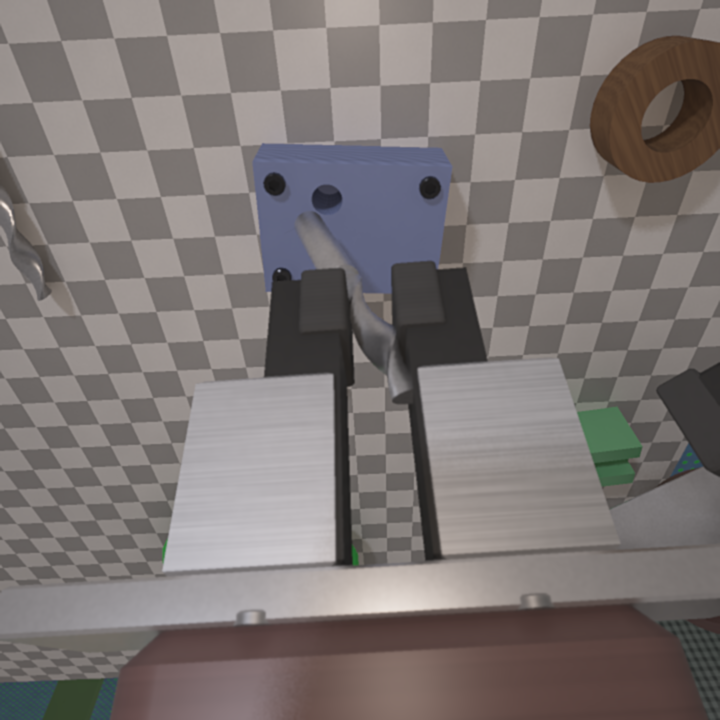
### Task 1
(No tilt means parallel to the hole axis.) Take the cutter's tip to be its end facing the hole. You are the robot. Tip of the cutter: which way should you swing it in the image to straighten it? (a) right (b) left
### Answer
a
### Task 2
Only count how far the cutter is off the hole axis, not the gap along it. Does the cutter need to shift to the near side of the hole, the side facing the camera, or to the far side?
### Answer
near
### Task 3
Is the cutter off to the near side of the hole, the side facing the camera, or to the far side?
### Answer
far
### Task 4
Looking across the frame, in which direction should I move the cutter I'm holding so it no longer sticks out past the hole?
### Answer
To the right.
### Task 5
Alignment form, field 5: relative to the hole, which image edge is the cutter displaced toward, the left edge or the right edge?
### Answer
Left edge
